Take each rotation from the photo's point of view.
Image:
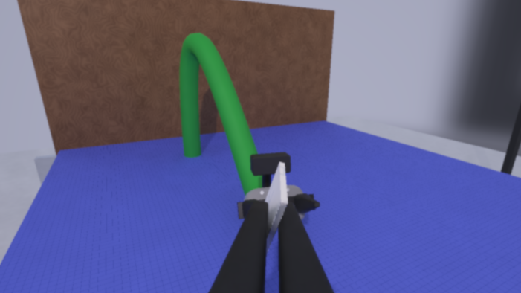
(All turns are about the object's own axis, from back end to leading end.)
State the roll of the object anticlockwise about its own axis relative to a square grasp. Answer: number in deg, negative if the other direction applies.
-18
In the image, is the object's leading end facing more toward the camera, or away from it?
away
